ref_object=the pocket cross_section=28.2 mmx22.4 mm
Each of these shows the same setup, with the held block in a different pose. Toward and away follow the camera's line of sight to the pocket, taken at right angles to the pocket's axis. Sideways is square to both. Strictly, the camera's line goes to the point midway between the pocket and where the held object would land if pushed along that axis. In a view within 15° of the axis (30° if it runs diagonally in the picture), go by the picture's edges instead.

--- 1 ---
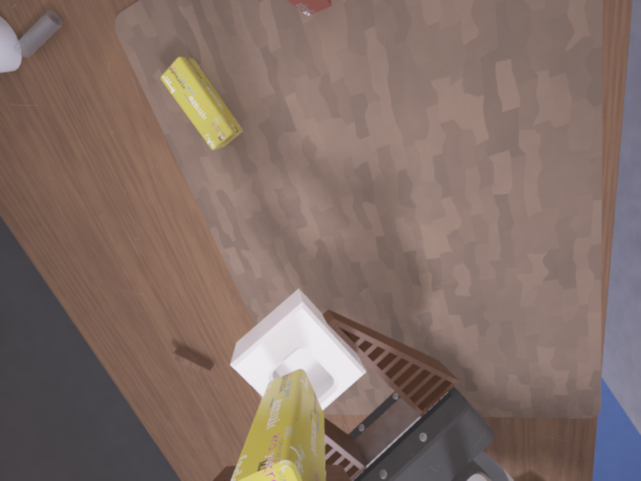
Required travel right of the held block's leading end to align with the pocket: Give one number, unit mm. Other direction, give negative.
+5
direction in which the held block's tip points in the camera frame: [0.00, 0.02, 1.00]
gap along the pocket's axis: 15 mm

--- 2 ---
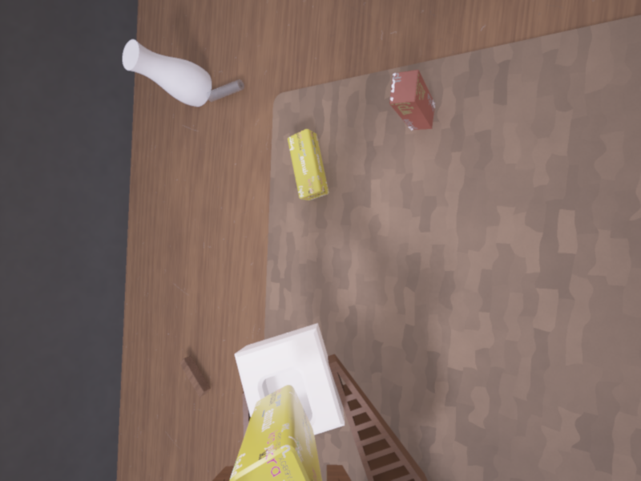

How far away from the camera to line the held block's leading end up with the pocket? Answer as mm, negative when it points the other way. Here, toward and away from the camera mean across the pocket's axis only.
+2

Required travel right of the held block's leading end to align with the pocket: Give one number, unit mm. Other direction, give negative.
-2
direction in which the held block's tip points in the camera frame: [-0.09, 0.18, 0.98]
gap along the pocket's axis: 24 mm

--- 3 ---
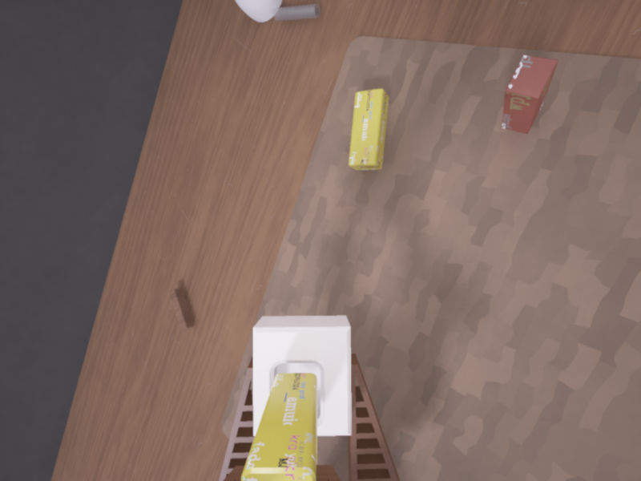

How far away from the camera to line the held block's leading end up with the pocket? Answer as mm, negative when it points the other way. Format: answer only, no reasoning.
0

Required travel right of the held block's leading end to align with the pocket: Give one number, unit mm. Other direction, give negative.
0
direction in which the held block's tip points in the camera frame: [0.00, 0.02, 1.00]
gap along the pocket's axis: 5 mm

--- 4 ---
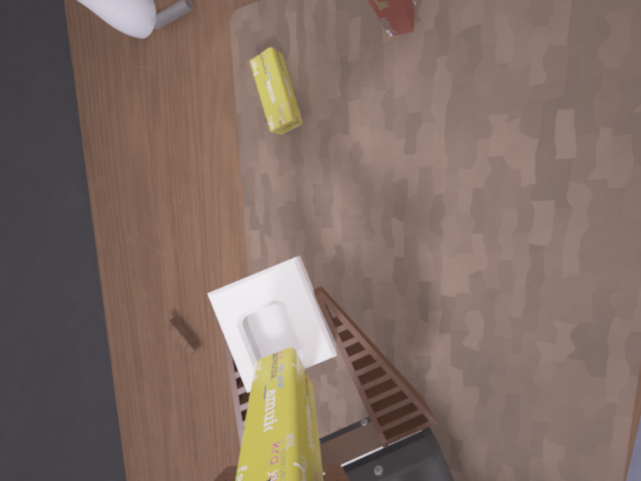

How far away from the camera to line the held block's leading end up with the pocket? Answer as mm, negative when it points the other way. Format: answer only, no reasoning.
-11

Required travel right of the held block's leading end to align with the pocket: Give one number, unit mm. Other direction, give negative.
-12
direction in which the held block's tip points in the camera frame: [-0.10, -0.23, 0.97]
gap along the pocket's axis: 9 mm

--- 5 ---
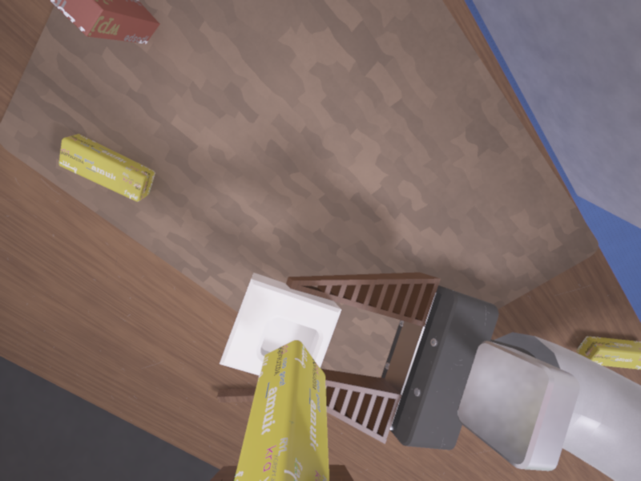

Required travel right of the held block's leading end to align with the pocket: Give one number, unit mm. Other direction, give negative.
0
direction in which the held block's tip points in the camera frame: [-0.01, -0.32, 0.95]
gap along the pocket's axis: 27 mm

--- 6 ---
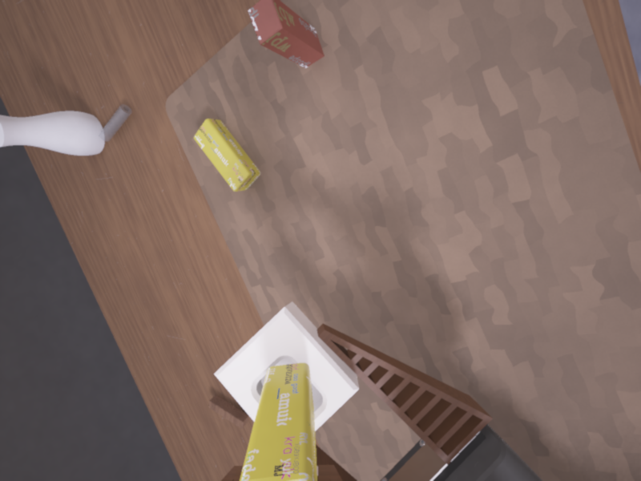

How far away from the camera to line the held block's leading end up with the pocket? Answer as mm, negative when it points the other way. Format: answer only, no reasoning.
+4
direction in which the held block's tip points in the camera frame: [-0.05, -0.07, 1.00]
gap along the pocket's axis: 4 mm

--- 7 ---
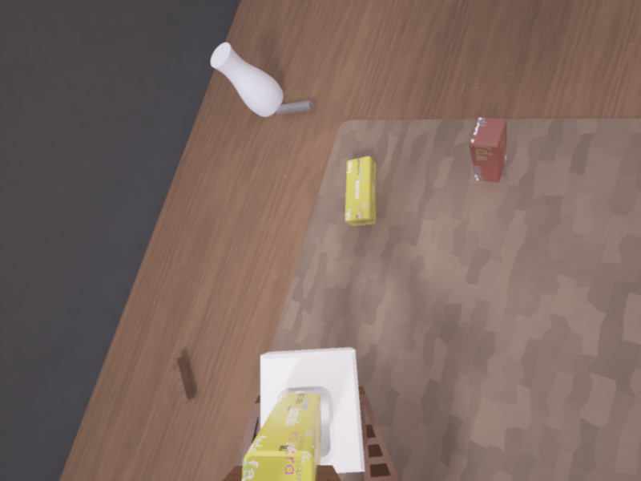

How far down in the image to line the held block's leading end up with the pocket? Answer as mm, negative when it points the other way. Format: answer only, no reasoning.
+2

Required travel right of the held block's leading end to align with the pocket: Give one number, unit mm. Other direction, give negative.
+2
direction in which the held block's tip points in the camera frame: [0.03, 0.22, 0.97]

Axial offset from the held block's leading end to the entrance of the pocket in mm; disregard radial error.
Hard to tell from nearly end-on: probably 0 to 9 mm. A side view would help.

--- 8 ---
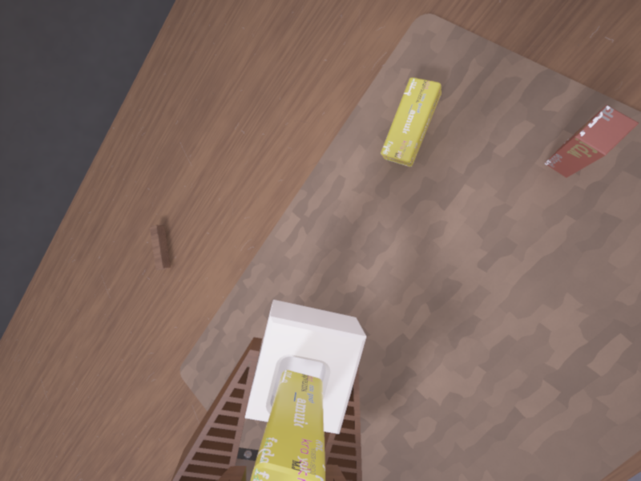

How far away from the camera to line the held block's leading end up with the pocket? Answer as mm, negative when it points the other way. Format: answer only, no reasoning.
-2

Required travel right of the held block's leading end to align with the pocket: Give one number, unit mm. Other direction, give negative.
+1
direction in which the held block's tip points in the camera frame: [0.00, 0.02, 1.00]
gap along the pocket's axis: 5 mm
